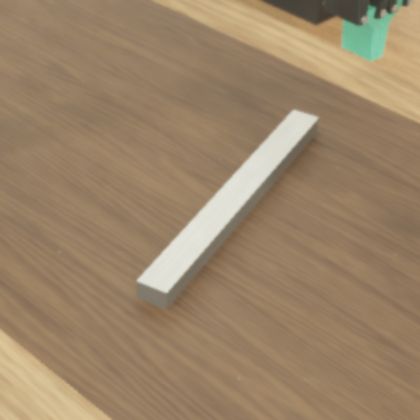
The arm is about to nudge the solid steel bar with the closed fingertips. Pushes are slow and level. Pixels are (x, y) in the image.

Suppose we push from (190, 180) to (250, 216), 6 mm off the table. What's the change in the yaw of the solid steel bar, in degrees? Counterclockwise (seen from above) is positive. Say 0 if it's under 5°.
11
